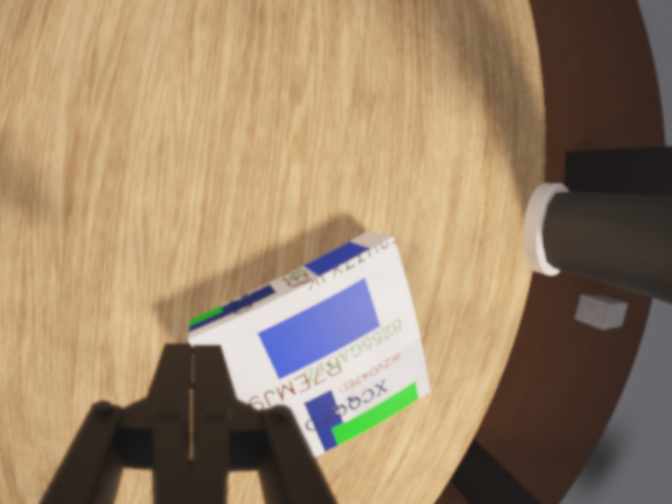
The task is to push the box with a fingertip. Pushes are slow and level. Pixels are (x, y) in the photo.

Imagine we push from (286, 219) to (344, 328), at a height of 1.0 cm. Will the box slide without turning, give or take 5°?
No.
